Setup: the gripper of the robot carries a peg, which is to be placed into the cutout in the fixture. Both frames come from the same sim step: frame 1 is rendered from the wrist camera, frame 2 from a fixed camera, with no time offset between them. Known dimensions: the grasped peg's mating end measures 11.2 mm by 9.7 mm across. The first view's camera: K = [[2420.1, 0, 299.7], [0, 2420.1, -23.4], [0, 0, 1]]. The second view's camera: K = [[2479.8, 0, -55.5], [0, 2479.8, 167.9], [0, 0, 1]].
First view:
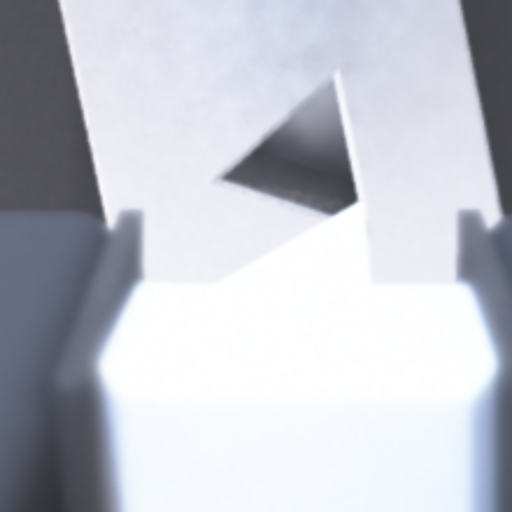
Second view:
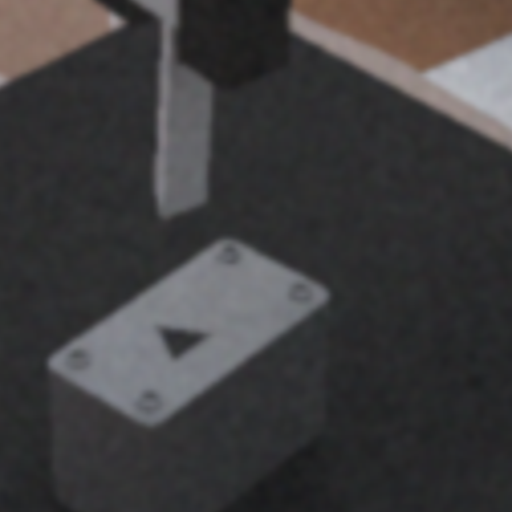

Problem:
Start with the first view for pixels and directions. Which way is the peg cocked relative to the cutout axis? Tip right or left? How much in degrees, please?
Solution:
right, 1 deg

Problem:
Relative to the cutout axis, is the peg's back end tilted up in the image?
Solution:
yes

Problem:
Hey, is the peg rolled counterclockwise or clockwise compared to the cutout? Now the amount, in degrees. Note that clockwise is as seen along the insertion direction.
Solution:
clockwise, 12 deg

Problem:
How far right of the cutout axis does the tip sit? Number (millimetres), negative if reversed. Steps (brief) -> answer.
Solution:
Tip at (312, 285), cutout at (306, 162)
Gap along the axis ≈ 36.8 mm
Pushed straight in, it lands at (310, 184)
Its miss has a component of 3.7 px right
Scale that way ≈ 12.34 px/mm
Offset = 3.7 / 12.34 = 0.3 mm
=> 0.3

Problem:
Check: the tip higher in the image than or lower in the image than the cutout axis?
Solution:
lower

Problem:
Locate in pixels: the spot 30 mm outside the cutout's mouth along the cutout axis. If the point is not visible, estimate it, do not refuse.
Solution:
(307, 238)

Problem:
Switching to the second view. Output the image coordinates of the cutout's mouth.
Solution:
(181, 338)

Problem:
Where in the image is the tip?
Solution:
(174, 204)

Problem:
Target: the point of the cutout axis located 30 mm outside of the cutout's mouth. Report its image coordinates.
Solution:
(180, 227)

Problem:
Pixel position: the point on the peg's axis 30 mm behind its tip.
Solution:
(180, 79)

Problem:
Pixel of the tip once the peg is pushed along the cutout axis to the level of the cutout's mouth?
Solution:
(175, 342)

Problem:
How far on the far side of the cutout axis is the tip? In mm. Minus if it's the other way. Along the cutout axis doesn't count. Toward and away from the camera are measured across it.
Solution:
-1.3

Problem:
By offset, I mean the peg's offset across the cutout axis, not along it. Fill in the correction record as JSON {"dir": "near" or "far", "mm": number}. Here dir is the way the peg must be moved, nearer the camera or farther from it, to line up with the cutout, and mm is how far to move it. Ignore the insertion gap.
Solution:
{"dir": "far", "mm": 1.3}
